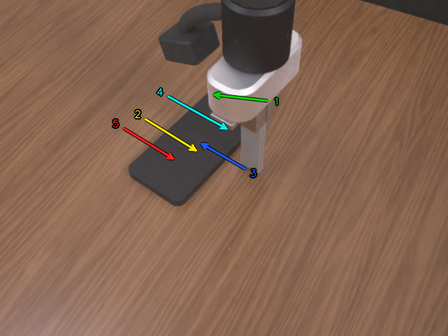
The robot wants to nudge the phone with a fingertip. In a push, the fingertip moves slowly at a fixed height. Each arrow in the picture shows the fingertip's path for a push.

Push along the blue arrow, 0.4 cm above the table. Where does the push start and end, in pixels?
From (245, 168) to (201, 143)

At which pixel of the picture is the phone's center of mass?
(198, 142)

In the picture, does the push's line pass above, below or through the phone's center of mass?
Through it

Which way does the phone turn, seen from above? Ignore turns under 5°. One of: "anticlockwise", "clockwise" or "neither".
neither
